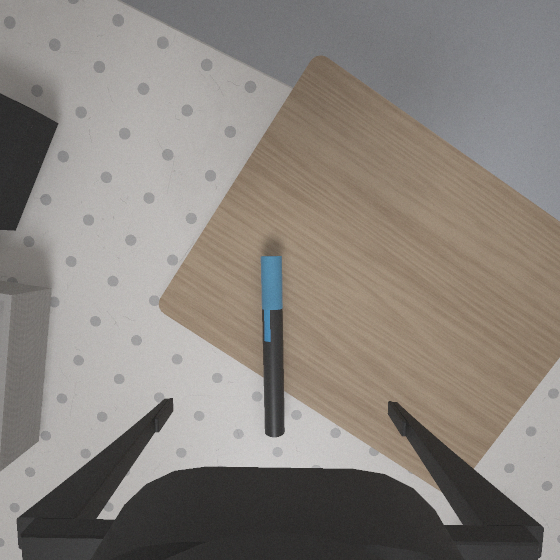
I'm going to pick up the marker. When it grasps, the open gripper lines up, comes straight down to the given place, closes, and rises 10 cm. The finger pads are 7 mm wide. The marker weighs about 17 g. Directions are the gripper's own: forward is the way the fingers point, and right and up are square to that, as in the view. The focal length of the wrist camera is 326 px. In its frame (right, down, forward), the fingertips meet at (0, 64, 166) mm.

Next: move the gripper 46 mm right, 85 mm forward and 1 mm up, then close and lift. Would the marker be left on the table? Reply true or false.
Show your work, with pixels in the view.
Open fingertips: (269, 350) and (411, 352)
Their height above the table: 11 mm
Way in: a finger hits the marker at (268, 348).
Answer: true

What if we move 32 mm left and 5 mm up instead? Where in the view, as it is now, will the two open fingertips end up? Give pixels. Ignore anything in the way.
(111, 394) and (325, 397)

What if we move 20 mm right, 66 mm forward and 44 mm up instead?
(231, 300) and (387, 301)
